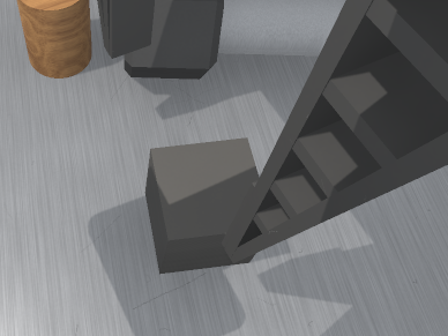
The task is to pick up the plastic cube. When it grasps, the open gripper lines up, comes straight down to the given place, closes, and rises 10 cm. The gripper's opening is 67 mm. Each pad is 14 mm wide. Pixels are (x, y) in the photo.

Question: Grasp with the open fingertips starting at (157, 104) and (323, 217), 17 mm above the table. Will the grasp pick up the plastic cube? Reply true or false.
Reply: false
